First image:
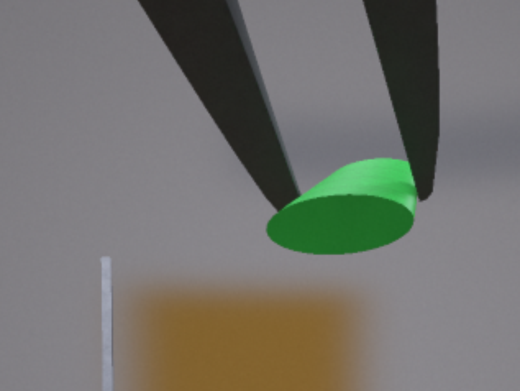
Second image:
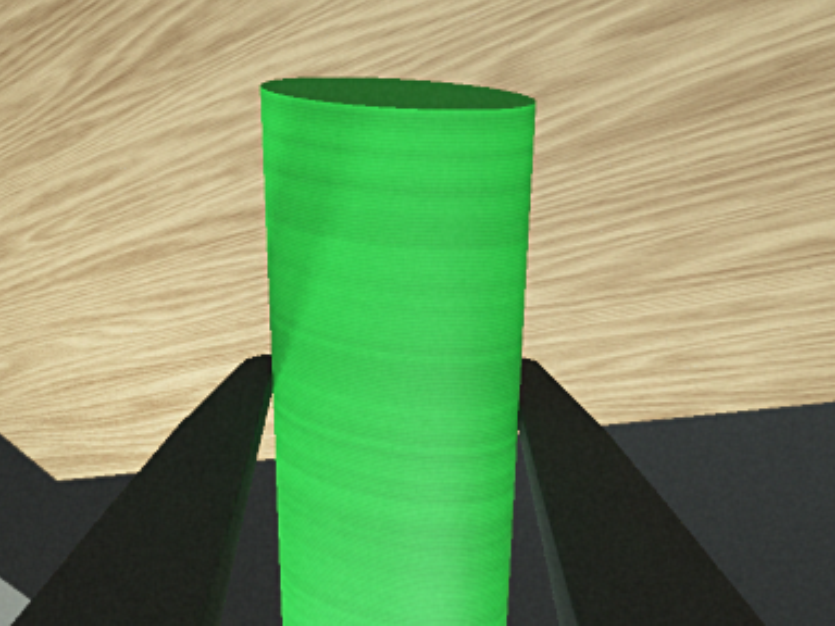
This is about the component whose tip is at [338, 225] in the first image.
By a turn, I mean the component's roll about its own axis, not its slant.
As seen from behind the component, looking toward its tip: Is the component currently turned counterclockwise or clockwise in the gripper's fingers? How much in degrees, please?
13 degrees counterclockwise
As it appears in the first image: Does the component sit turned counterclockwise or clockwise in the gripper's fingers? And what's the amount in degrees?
13 degrees clockwise
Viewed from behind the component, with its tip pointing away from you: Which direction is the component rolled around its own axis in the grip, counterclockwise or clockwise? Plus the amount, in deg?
13 degrees counterclockwise
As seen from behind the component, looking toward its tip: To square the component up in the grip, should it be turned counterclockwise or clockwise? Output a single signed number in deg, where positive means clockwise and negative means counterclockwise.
13
